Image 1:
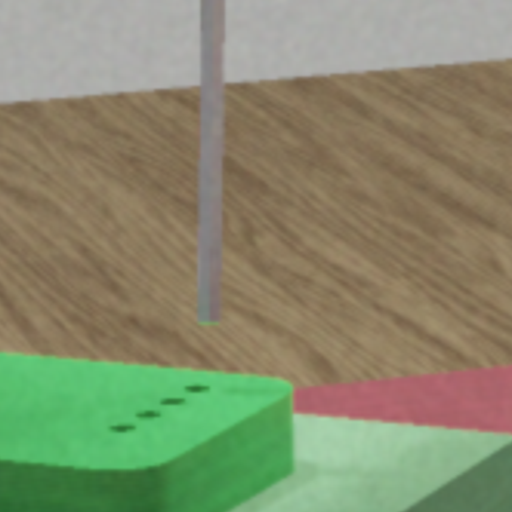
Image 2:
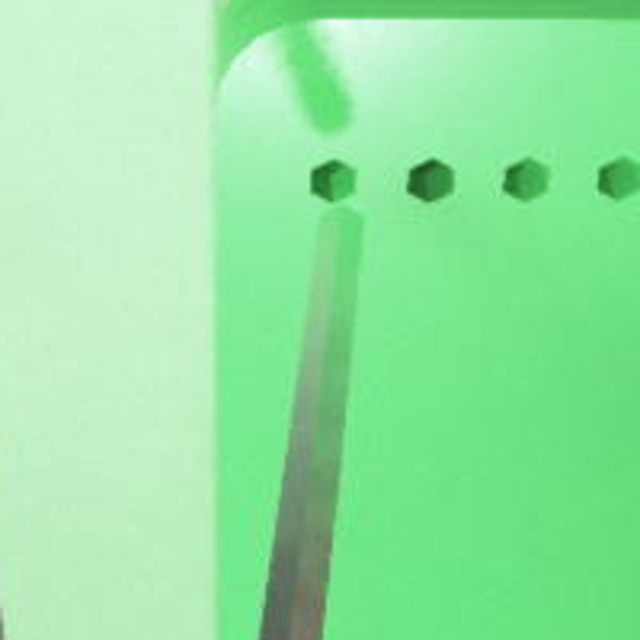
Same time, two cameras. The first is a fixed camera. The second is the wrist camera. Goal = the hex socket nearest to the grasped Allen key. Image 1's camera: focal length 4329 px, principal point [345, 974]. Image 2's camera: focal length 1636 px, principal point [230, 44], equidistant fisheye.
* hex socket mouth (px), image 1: [197, 388]
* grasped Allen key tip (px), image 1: [208, 322]
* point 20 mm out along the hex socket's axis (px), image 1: [189, 220]
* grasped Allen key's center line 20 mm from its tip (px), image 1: [211, 148]
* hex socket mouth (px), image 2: [333, 181]
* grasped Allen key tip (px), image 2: [341, 224]
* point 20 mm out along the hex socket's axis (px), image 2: [354, 375]
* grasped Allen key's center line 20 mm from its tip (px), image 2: [315, 445]
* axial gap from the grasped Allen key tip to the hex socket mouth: 8.1 mm
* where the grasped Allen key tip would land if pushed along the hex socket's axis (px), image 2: [333, 155]
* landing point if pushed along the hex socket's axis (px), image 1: [211, 389]
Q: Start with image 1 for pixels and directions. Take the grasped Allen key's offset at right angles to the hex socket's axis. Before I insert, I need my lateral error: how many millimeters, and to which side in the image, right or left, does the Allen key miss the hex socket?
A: 1.7 mm, right
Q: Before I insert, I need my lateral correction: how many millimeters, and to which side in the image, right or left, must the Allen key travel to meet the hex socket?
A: 1.7 mm, left
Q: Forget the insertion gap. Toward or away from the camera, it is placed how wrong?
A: Too much toward the camera
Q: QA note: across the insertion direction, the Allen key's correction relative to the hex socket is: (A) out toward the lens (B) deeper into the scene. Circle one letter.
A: B
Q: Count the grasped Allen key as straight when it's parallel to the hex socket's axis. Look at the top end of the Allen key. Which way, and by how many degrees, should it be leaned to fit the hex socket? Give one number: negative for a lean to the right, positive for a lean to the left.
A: +3°
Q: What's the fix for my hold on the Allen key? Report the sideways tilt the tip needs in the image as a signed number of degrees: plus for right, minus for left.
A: 3°
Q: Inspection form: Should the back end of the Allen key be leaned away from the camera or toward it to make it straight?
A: The back end should be leaned 6° toward the camera.
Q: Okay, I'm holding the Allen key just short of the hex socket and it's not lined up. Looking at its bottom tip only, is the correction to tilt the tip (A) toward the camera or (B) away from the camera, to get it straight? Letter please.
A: B
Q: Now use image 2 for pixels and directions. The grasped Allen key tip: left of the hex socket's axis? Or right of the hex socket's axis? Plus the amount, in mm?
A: 0.2 mm right
